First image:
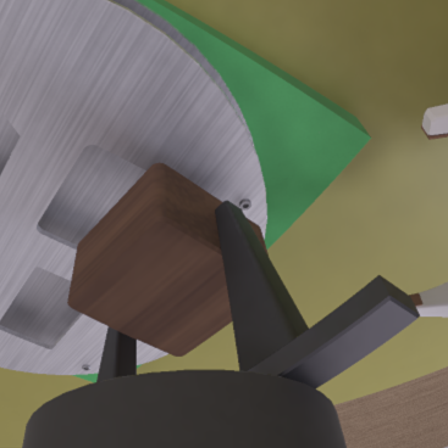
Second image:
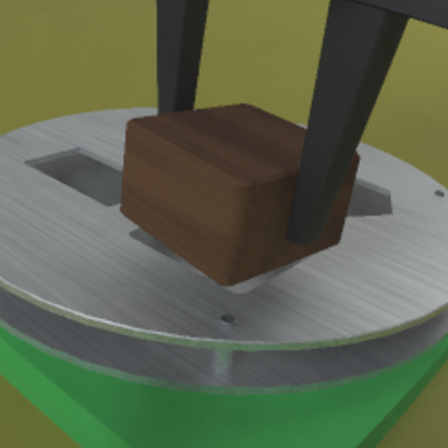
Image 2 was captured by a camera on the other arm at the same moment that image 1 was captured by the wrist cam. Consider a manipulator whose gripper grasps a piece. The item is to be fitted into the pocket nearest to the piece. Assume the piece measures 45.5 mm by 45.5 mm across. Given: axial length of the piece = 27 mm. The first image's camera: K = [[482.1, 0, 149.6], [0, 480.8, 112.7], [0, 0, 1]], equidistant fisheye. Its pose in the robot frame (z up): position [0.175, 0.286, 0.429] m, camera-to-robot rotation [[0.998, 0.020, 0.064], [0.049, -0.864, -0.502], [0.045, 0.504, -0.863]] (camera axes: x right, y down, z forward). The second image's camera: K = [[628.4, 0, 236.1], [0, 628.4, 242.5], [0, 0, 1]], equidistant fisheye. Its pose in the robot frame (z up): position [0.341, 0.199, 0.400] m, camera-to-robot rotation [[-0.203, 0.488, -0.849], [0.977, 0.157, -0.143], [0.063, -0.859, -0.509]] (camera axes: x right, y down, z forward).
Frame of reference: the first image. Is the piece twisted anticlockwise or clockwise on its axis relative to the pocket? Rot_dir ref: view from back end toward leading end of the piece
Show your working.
Across its leading end, its midline runs from (115, 206) to (216, 266)
Matched to the pocket, that would run from (110, 212) to (221, 261)
So it's rolled about 7° clockwise
So: clockwise
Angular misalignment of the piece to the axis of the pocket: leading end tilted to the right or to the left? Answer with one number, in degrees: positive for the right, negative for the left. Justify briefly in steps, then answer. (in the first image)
Leading end at (168, 238)
20 mm back along its center line: (170, 281)
If it were straight, that would be at (169, 283)
The difference has a component of 1.3 px to the right
At about 3.33 px/mm, that's 1.3 / 3.33 = 0.4 mm
Its back end leans asin(0.4 / 20) = 1° that way, so its leading end points to the left
So: -1
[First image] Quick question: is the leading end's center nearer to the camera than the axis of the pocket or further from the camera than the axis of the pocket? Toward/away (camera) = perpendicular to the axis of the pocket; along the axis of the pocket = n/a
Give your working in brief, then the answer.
The first image: leading end at (168, 238), pocket at (116, 217)
The second image: leading end at (230, 228), pocket at (229, 239)
Let g be the gap along the axis, d the offset away from the first image's camera, and s the offset to the right in the first image
s ≈ 18.2 mm
In the first image it looks 5.2 mm out along the axis: 0.65 g + 0.76 d - 0.06 s = 5.2
In the second image it looks -0.3 mm across the axis (right is positive): -0.99 d - 0.15 s = -0.3
Solving: g = 12.5 mm, d = -2.5 mm
So: nearer
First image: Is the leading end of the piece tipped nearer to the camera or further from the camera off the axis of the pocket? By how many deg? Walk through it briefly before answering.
Leading end at (168, 238)
20 mm back along its center line: (170, 281)
If it were straight, that would be at (169, 283)
The difference has a component of 1.5 px nearer to the camera
At about 2.19 px/mm, that's 1.5 / 2.19 = 0.7 mm
Its back end leans asin(0.7 / 20) = 2° that way, so its leading end points further from the camera
So: 2° further
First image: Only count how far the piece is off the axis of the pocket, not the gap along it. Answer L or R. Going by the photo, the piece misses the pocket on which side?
R
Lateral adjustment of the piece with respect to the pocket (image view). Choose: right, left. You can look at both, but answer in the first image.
Left
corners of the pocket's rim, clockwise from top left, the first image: (88, 141), (207, 200), (140, 277), (33, 230)
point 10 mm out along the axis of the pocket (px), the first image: (114, 236)
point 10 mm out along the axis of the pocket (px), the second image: (233, 210)
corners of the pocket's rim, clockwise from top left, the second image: (124, 233), (222, 197), (331, 245), (240, 296)
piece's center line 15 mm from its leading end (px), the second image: (237, 178)
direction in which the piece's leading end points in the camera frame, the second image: [-0.14, 0.87, 0.48]
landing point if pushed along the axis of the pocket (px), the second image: (225, 268)
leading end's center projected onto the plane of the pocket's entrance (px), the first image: (168, 214)
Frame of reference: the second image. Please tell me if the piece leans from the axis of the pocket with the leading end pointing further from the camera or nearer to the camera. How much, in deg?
1° further
